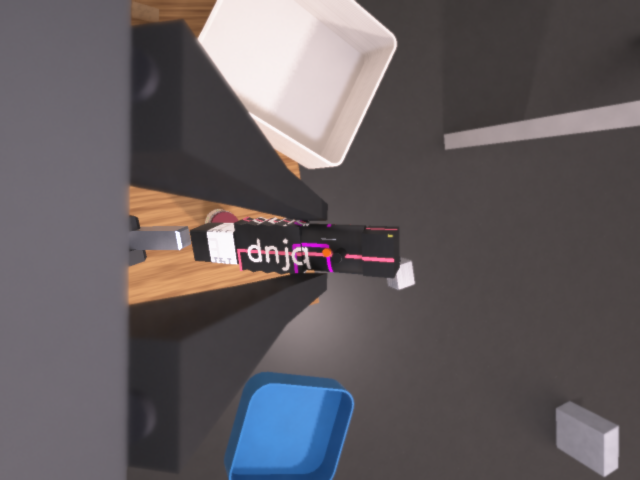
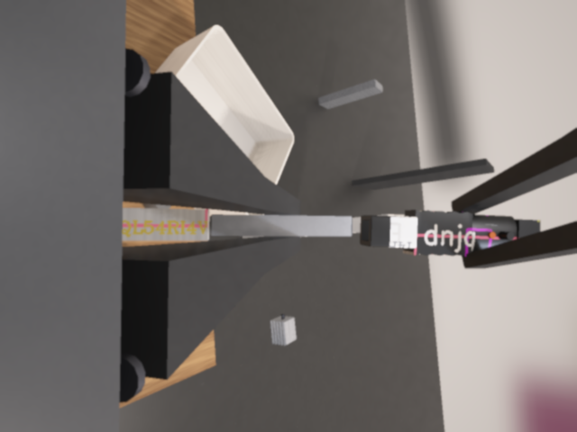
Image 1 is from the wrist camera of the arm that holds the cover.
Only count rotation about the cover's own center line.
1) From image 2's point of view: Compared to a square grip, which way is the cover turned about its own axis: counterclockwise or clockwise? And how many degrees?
18° clockwise
